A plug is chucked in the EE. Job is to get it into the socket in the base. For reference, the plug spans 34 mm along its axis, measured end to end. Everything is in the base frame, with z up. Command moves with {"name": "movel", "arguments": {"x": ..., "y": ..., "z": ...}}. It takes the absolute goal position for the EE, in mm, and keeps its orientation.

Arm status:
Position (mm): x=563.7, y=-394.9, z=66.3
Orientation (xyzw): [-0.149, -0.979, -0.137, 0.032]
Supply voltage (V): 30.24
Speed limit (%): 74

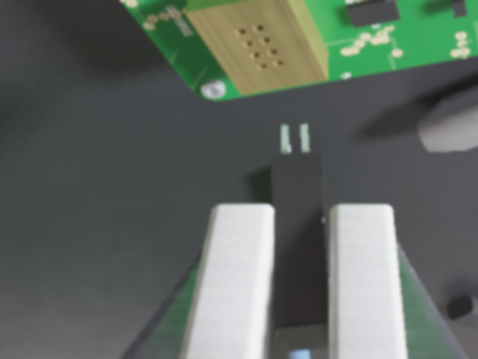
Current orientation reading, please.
[-0.149, -0.979, -0.137, 0.032]

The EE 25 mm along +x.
{"name": "movel", "arguments": {"x": 588.7, "y": -394.9, "z": 66.3}}
